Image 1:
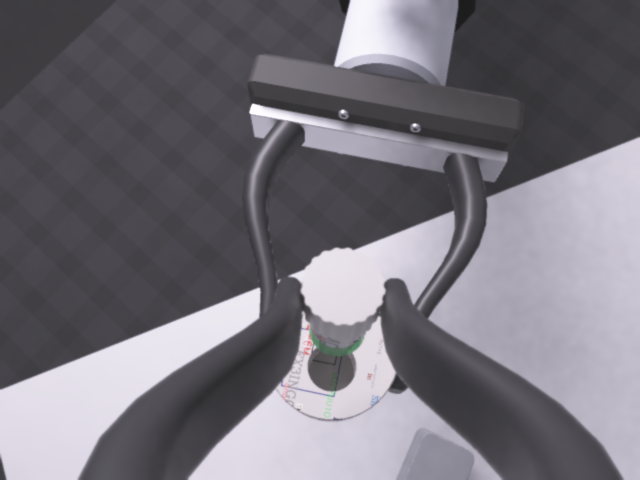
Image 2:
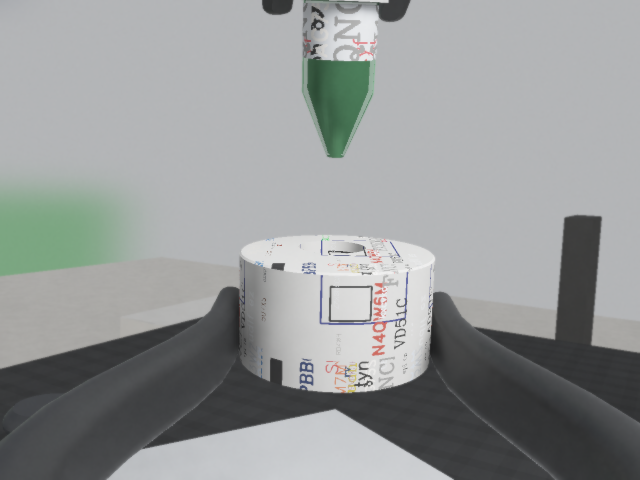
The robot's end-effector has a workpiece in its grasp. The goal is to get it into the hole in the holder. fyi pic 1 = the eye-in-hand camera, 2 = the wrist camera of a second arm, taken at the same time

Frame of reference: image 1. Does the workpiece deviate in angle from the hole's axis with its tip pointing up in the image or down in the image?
down
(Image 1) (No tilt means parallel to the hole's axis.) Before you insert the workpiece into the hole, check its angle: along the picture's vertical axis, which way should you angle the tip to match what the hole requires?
Up
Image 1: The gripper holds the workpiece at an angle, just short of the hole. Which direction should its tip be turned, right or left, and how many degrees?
Right, 2 degrees
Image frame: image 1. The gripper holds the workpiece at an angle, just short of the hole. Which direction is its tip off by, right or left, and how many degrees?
Left, 2 degrees
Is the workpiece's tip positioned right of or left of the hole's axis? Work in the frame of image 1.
right
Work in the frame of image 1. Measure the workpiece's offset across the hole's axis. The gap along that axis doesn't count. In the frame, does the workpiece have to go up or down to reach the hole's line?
It has to go down in the frame.
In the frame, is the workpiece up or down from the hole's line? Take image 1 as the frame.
It's up from the line in the frame.
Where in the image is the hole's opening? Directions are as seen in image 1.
[331, 366]
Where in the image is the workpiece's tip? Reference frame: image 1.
[335, 344]
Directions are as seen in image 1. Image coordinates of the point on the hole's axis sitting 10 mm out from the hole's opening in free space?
[332, 363]
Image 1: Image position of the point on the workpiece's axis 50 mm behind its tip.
[342, 287]
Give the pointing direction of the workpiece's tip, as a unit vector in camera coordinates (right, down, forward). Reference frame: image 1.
[-0.03, 0.48, 0.88]
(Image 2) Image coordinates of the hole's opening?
[332, 246]
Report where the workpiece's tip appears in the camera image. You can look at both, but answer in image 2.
[335, 156]
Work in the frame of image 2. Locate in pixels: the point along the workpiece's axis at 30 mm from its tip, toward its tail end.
[339, 38]
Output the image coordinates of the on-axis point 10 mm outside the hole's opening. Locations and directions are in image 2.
[333, 211]
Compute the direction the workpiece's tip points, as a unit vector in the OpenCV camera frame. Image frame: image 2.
[-0.03, 0.94, 0.35]
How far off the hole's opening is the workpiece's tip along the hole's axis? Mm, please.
26 mm
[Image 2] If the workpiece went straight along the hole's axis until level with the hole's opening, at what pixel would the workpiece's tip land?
[332, 250]
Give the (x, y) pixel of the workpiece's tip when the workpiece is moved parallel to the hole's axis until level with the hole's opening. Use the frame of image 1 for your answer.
[334, 353]
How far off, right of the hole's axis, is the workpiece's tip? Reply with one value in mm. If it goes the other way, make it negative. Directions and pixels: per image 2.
0
